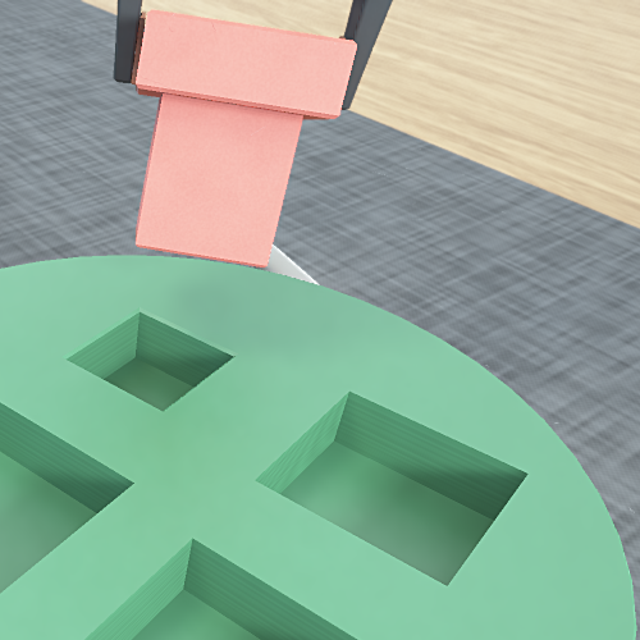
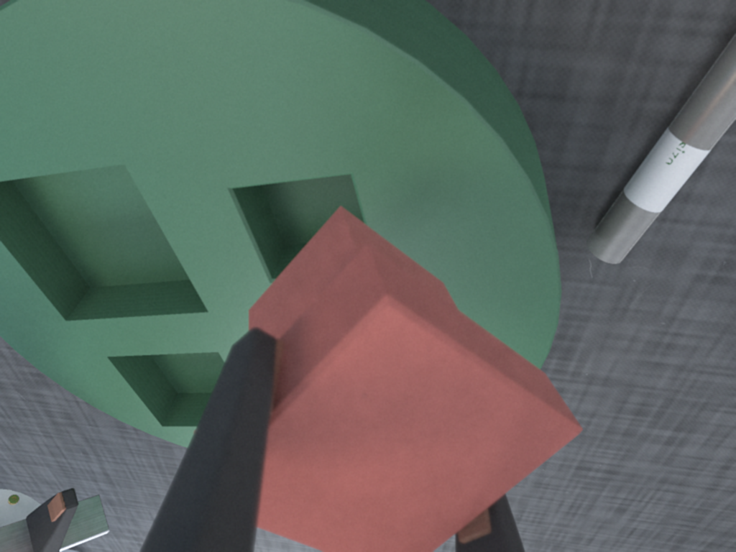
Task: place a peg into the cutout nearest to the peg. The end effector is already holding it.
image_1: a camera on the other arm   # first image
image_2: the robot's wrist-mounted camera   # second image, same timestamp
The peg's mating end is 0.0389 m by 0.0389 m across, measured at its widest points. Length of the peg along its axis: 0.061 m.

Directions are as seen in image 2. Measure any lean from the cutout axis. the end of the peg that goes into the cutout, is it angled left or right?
left
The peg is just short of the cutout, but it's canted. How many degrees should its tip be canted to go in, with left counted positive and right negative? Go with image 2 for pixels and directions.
-14°
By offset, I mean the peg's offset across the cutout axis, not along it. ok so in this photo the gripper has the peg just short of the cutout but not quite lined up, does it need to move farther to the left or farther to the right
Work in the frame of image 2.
farther to the left
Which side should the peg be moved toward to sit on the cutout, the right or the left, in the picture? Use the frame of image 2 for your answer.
left
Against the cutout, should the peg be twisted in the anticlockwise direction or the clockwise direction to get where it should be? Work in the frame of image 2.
clockwise
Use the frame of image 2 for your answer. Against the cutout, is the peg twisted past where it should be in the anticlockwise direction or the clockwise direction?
anticlockwise
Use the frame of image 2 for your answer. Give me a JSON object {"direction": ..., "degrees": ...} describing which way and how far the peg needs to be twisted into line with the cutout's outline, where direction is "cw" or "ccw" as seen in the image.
{"direction": "cw", "degrees": 35}
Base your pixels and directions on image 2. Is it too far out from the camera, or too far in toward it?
Too far in toward the camera, 8.9 mm.
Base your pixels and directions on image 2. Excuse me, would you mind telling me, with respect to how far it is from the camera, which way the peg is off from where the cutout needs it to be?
Too near the camera
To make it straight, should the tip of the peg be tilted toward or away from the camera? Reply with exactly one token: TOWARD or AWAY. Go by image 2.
TOWARD
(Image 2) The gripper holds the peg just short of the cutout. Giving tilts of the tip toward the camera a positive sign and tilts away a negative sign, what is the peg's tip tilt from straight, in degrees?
-16°
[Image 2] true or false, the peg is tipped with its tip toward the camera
false
